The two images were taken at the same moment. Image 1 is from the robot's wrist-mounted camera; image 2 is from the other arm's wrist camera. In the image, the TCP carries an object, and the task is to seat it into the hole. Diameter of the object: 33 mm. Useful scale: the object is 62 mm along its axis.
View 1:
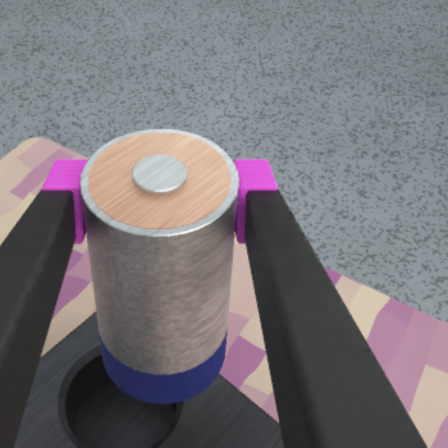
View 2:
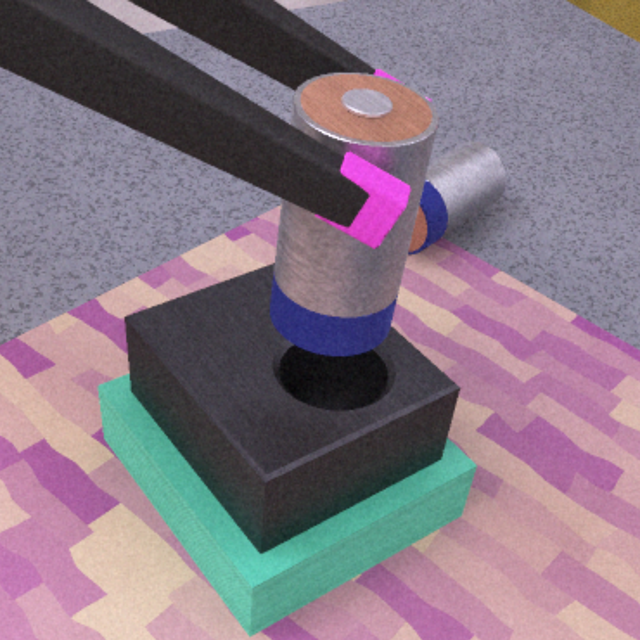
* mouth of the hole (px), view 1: (120, 396)
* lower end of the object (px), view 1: (163, 346)
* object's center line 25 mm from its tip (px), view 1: (162, 286)
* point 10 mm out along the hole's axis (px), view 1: (119, 379)
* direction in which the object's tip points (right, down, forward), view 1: [0.00, 0.78, 0.63]
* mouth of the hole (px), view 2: (334, 366)
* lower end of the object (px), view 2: (330, 315)
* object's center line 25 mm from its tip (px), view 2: (343, 239)
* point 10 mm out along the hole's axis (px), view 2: (337, 341)
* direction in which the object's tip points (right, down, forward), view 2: [-0.12, 0.69, 0.71]
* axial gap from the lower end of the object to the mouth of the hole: 30 mm
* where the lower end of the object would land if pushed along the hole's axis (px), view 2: (321, 395)
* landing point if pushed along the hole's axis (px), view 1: (165, 401)

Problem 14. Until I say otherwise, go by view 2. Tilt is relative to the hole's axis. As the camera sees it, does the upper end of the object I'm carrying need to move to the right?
No

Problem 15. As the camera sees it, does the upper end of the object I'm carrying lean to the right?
Yes

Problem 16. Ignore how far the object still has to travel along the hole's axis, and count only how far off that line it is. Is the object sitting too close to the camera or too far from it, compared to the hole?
Too close

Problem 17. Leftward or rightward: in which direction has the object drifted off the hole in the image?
Leftward

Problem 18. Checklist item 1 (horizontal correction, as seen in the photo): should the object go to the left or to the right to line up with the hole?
Right

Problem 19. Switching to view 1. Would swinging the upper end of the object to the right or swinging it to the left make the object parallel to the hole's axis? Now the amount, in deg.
0°

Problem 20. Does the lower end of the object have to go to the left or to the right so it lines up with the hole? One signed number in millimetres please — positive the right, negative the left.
-13

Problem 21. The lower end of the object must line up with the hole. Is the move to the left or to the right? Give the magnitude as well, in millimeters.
13 mm left
